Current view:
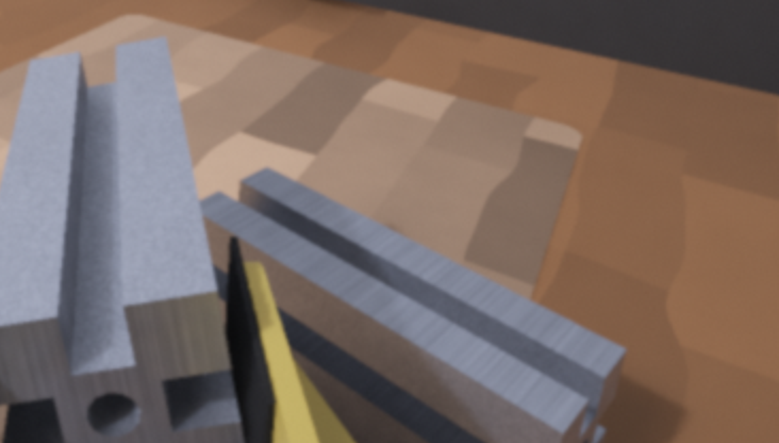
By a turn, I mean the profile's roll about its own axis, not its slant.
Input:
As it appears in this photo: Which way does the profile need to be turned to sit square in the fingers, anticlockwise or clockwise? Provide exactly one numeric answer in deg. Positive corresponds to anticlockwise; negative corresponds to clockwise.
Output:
-11

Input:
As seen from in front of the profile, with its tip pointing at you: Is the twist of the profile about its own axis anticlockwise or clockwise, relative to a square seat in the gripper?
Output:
clockwise
